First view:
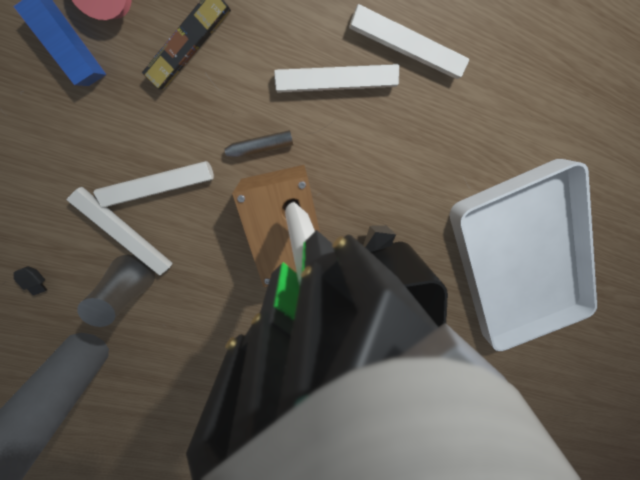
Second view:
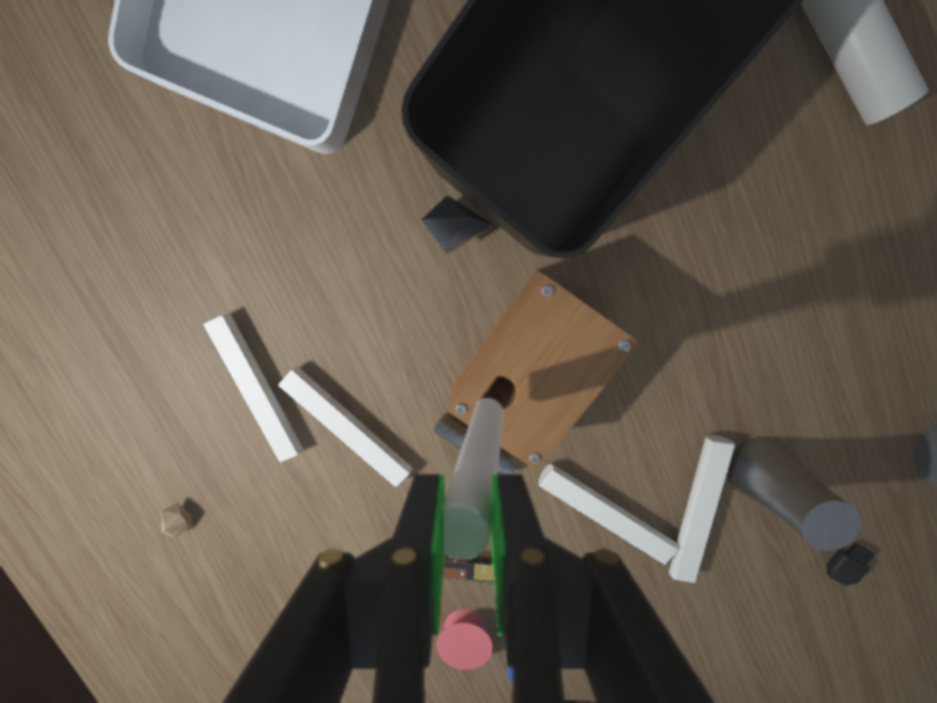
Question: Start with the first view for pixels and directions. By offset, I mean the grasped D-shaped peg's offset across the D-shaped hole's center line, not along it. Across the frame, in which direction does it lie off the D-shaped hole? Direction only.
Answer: right
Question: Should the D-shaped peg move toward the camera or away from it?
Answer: away
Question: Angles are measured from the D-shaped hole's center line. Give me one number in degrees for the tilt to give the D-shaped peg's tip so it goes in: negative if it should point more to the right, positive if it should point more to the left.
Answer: -4°
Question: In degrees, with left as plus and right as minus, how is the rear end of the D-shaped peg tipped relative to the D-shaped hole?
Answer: -4°
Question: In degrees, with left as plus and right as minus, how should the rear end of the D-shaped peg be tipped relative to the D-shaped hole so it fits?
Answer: +4°
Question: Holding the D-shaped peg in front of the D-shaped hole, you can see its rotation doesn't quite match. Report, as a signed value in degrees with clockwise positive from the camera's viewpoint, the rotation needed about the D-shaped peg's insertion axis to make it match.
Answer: +34 degrees
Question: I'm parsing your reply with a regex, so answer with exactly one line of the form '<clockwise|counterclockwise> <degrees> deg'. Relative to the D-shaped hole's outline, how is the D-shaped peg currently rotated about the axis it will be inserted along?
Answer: counterclockwise 34 deg
